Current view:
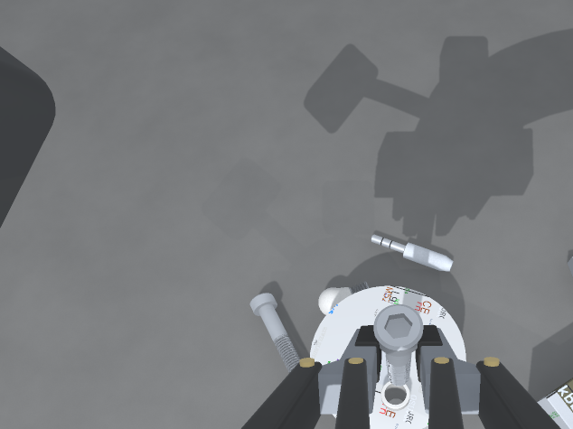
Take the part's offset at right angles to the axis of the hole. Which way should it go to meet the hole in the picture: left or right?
Left
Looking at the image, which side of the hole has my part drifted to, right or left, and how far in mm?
Right, 2.0 mm
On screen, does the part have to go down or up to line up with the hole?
Down
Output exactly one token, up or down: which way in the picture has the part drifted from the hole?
up
